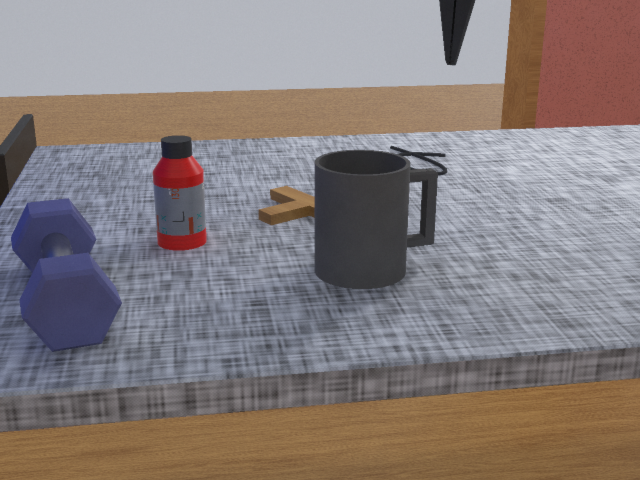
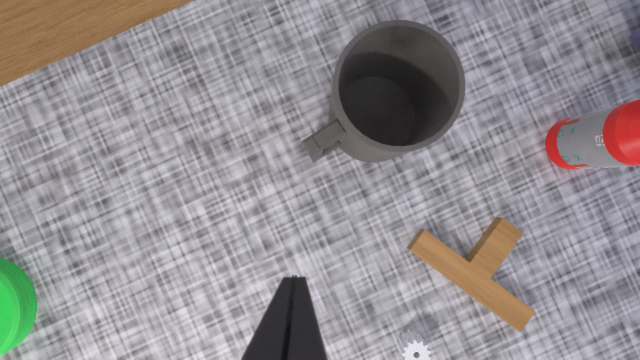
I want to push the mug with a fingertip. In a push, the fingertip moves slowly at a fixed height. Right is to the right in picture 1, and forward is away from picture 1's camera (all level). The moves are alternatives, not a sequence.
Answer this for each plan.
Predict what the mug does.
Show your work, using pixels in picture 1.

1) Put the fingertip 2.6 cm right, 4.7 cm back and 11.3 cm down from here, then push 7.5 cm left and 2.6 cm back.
Center of mass: (367, 224)
Path: (479, 198) to (398, 207)
The line of the push goes through the center of mass.
That leaves almost no lever to turn it.
Answer: It slides along with almost no turn.

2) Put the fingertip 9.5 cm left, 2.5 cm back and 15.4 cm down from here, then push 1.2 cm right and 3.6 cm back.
Center of mass: (367, 224)
Path: (344, 231) to (358, 245)
The line of the push goes through the center of mass.
That leaves almost no lever to turn it.
Answer: It slides along with almost no turn.
